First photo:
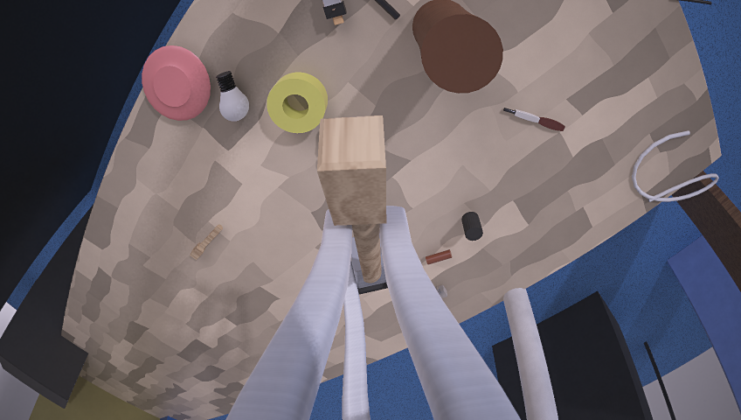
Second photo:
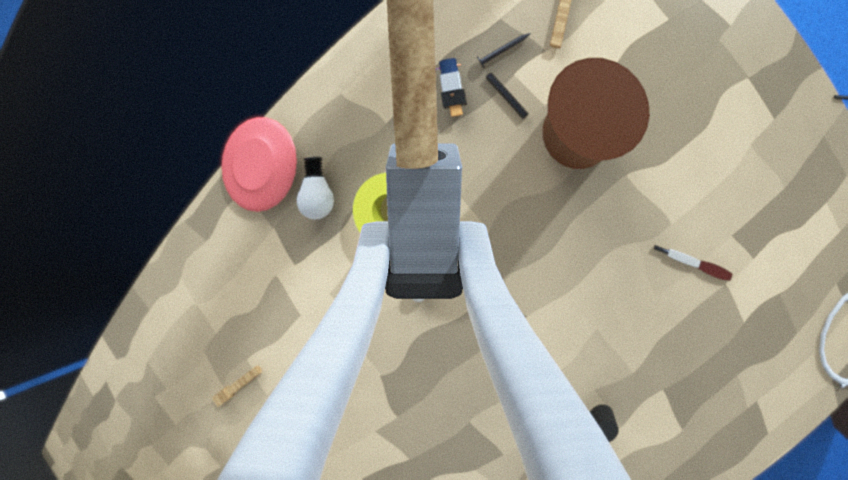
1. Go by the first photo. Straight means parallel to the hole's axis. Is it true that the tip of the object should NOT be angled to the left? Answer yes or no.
no
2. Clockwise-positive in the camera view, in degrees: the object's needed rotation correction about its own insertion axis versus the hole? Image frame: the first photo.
-11.4°
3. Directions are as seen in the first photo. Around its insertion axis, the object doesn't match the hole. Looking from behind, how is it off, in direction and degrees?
Clockwise by 11.4°
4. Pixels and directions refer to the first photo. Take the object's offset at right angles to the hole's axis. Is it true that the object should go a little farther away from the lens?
Yes
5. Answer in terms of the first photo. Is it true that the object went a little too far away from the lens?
No
